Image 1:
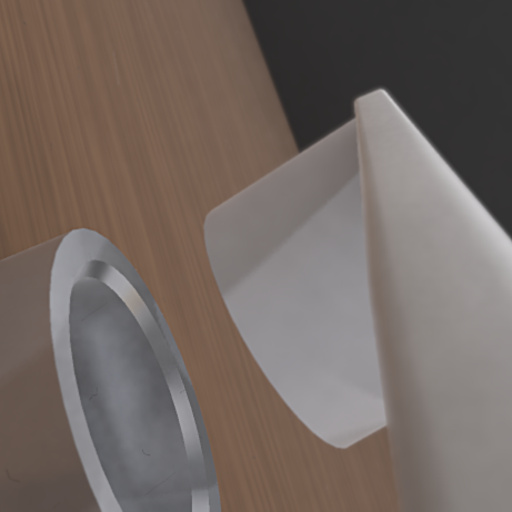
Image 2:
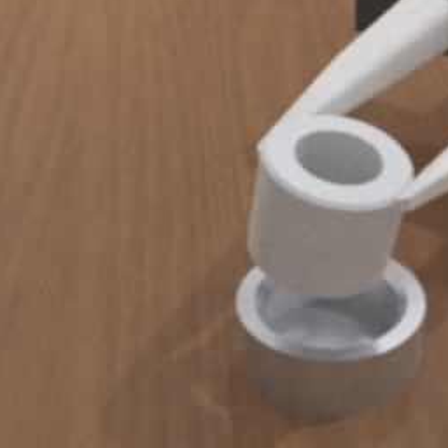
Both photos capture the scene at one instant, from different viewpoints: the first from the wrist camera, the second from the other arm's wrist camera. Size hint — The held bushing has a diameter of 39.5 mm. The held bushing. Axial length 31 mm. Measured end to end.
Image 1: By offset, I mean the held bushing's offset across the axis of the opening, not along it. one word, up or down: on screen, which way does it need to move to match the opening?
down
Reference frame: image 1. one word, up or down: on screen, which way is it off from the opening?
up
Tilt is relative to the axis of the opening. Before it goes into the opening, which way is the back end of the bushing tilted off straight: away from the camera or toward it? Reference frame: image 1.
The back end is tilted 6° toward the camera.
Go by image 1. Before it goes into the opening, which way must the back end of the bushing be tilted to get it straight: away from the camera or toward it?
The back end must be tilted 6° away from the camera.
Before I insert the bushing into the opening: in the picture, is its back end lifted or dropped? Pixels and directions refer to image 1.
Lifted
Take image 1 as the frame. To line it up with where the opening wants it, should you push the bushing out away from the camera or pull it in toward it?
Pull in
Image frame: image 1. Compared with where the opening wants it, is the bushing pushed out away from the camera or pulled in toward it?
Pushed out
